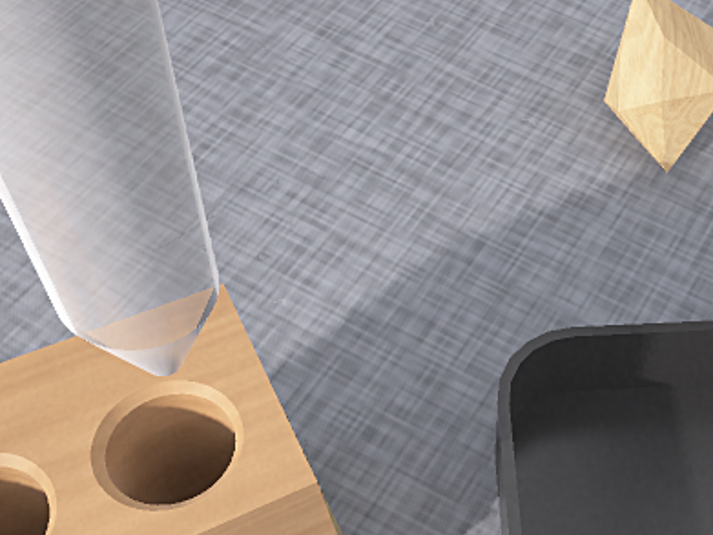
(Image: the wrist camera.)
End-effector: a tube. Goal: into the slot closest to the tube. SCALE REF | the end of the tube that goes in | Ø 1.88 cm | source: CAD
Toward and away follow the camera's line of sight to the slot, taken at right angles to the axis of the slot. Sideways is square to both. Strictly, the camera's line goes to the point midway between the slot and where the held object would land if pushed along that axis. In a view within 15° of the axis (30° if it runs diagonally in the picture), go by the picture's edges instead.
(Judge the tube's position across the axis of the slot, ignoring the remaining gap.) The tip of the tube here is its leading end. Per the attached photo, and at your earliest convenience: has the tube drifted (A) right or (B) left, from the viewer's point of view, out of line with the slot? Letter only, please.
A
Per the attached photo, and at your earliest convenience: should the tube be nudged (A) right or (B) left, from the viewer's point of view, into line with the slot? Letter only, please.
B
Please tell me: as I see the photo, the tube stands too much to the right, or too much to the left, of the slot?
Too much to the right
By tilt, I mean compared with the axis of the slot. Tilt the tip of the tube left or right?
Right
